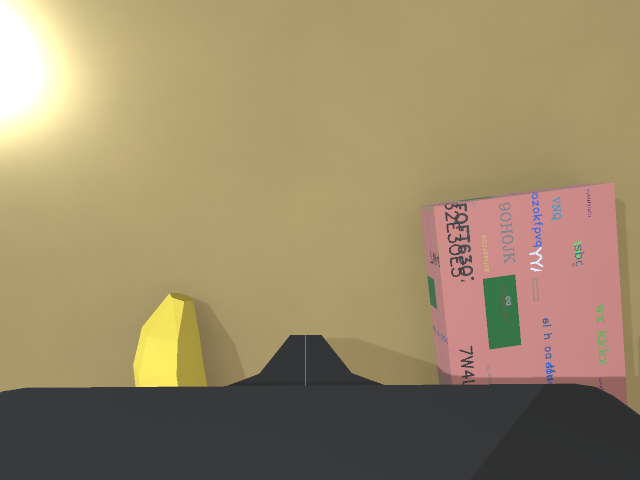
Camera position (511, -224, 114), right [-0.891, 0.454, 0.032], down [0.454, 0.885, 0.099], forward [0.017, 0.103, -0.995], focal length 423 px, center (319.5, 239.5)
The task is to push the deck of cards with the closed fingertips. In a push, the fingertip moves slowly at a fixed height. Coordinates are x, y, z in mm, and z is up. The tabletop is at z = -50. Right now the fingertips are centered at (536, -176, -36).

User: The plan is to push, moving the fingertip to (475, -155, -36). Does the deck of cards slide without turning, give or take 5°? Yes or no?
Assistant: Yes
